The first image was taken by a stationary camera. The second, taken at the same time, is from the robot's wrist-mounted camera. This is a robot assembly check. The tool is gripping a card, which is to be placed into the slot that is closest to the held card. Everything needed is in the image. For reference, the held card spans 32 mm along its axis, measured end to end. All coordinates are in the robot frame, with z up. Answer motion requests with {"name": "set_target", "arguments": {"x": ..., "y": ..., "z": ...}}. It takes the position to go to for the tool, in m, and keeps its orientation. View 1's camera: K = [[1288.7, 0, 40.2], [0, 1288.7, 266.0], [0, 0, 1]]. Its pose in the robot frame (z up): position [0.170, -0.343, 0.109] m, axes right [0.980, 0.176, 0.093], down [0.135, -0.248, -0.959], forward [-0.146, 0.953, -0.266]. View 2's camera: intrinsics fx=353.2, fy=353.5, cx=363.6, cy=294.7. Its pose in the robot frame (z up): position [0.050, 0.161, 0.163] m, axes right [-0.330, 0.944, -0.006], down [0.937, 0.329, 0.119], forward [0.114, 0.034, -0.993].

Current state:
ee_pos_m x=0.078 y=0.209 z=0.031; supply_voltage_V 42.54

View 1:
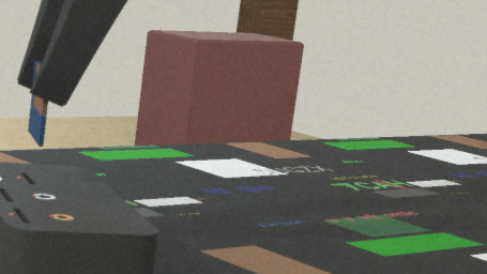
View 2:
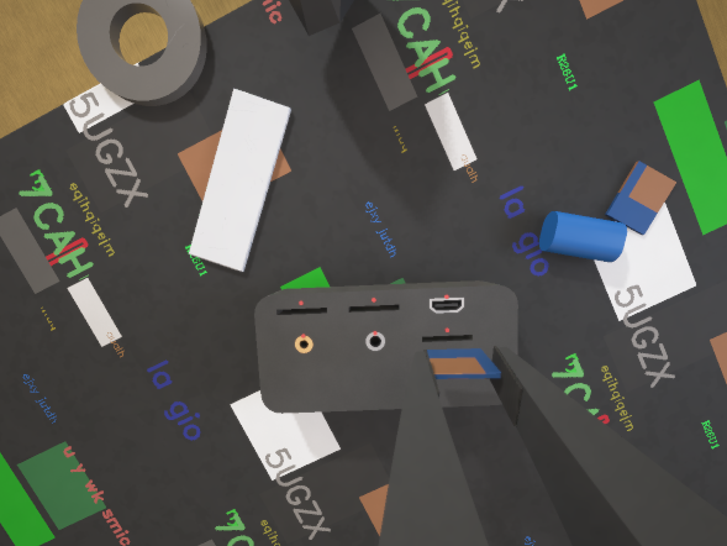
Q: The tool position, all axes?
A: x=0.078 y=0.209 z=0.031
